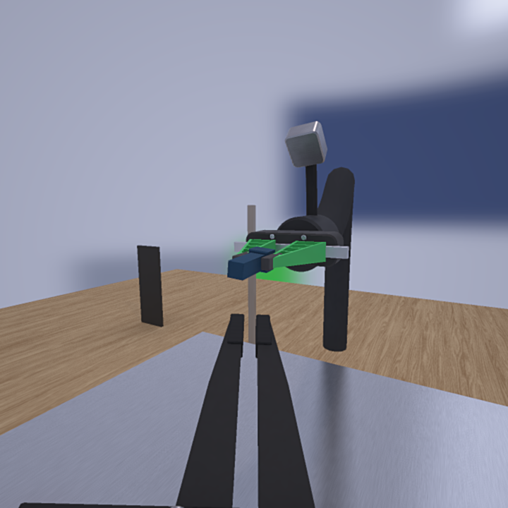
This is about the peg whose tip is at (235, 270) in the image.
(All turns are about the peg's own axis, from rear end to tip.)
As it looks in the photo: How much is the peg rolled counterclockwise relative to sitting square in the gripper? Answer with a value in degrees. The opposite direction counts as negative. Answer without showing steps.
-6
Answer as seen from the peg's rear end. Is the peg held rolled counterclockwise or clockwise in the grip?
counterclockwise
